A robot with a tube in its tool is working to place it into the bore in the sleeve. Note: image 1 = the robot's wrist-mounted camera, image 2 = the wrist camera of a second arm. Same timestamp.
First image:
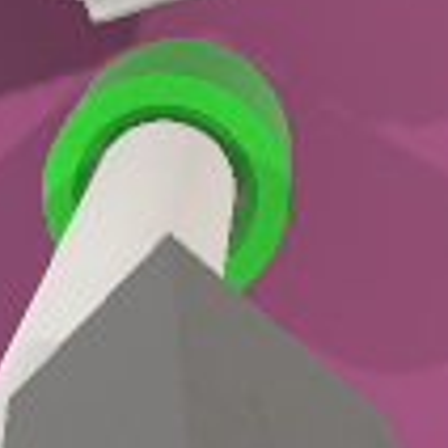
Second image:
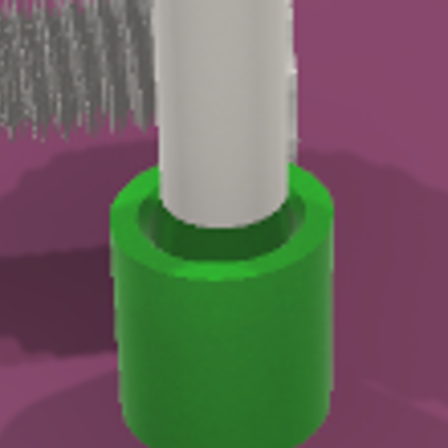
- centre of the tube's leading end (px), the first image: (164, 189)
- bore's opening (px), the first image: (164, 195)
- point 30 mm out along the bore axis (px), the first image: (142, 266)
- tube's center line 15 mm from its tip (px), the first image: (154, 222)
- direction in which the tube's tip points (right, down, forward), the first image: [0.10, -0.21, 0.97]
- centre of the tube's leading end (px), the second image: (223, 191)
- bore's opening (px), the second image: (221, 214)
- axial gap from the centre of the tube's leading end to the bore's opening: 2.3 mm
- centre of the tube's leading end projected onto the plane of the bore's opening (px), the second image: (224, 208)
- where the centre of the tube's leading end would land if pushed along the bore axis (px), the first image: (166, 185)
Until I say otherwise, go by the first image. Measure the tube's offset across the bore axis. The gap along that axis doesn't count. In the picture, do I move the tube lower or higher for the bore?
Move it lower in the picture.
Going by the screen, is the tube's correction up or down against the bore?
The correction is down on the screen.
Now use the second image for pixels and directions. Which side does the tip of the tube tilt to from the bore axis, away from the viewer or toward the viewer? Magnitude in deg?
0°
